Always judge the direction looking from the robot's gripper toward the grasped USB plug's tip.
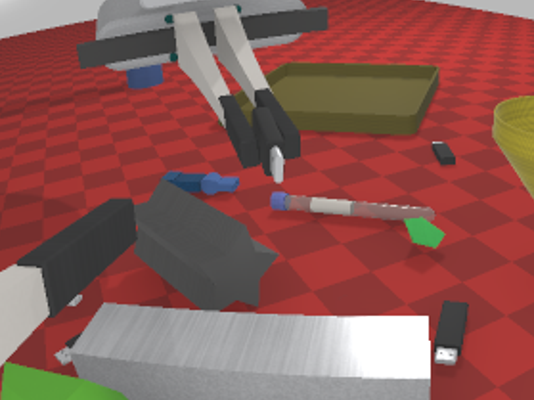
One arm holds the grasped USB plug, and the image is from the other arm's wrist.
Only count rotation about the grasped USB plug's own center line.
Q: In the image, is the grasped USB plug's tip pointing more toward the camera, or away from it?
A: toward
